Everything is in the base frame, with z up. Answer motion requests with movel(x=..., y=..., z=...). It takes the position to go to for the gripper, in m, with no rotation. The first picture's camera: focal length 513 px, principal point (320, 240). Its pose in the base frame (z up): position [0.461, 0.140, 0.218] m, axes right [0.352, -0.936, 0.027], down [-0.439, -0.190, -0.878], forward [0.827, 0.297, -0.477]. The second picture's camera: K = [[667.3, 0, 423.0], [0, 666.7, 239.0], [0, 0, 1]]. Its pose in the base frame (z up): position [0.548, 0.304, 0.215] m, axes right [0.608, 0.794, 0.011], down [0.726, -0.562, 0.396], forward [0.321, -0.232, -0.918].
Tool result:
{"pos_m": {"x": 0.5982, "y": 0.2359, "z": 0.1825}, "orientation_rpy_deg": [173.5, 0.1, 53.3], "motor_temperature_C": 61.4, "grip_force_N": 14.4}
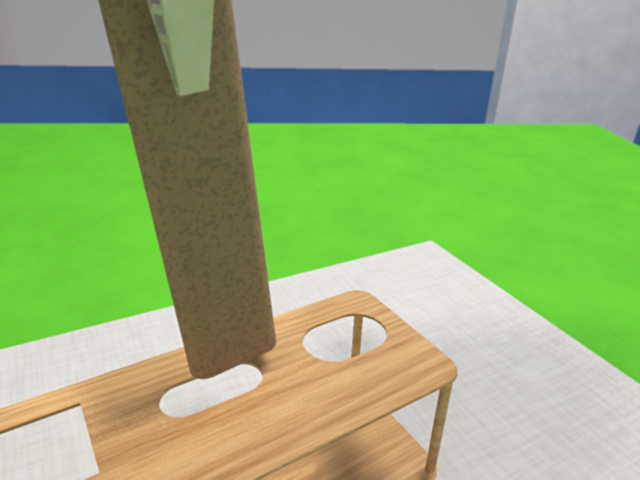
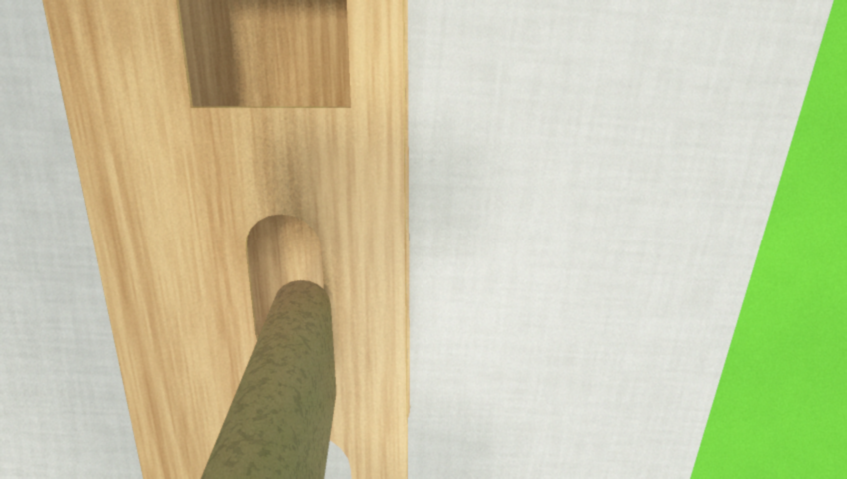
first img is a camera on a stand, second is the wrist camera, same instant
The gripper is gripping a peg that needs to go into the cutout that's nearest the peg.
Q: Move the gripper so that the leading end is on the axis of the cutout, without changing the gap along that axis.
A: movel(x=0.5855, y=0.2393, z=0.1825)
